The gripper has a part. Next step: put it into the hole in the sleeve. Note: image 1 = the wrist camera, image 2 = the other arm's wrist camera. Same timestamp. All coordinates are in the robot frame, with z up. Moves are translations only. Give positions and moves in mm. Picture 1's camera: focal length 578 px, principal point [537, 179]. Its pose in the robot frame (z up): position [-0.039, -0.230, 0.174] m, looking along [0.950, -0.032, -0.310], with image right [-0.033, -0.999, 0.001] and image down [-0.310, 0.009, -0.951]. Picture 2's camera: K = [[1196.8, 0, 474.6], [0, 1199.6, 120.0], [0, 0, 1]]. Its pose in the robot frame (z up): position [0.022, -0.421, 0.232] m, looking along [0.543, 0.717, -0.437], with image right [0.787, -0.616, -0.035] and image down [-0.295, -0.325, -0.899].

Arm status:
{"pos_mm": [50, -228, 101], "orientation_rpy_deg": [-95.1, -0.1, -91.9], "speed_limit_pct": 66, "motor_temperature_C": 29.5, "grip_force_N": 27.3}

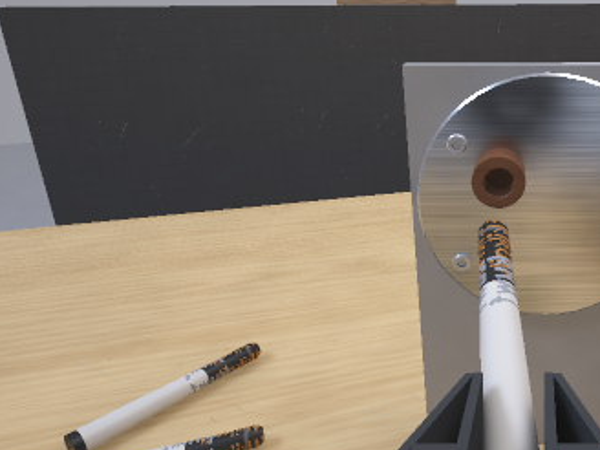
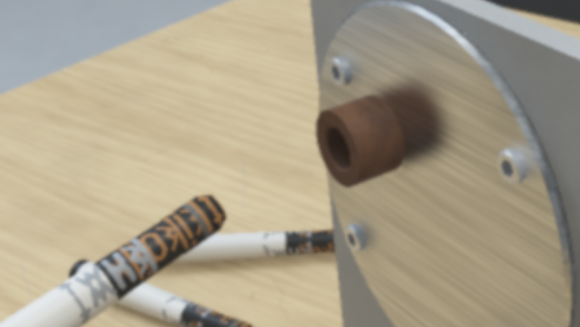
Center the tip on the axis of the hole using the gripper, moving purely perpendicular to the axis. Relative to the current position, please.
[0, -1, 4]
